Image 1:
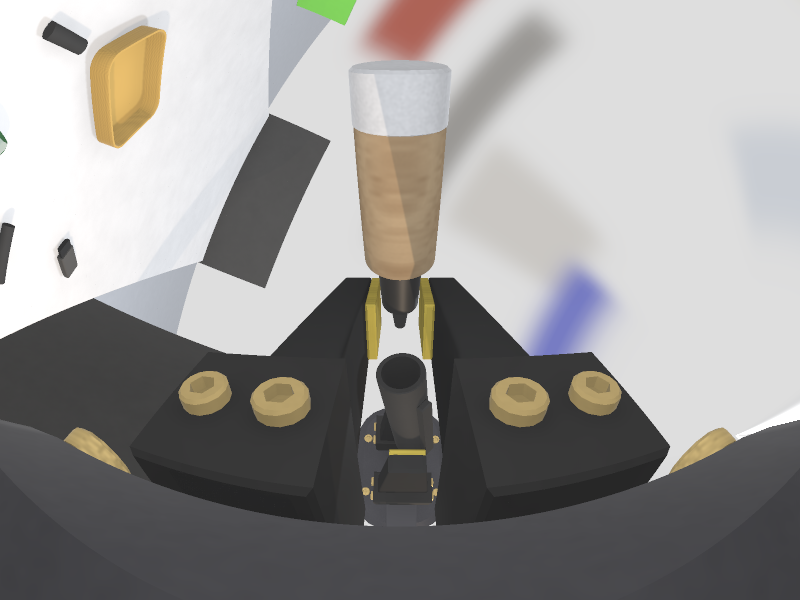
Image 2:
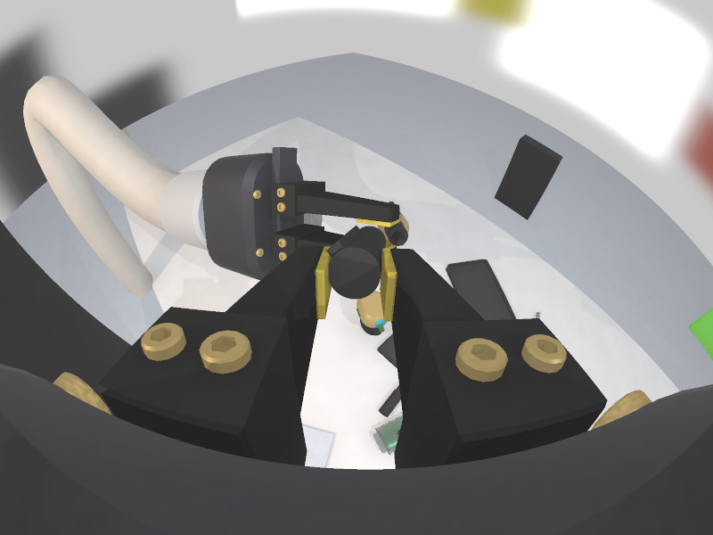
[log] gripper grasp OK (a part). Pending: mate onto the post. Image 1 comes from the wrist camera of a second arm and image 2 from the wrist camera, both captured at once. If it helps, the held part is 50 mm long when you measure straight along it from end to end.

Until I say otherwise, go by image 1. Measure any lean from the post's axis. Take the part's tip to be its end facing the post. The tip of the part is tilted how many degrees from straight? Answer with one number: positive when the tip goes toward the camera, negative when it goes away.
-7°
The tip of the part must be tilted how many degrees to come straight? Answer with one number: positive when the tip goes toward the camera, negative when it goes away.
+7°
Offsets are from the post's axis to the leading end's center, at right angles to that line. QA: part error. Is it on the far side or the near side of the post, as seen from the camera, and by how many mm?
Near side, 14.7 mm
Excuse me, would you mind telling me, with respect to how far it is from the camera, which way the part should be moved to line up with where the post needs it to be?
Farther from the camera
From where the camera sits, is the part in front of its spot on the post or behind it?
in front
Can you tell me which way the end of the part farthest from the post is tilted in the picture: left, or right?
Right
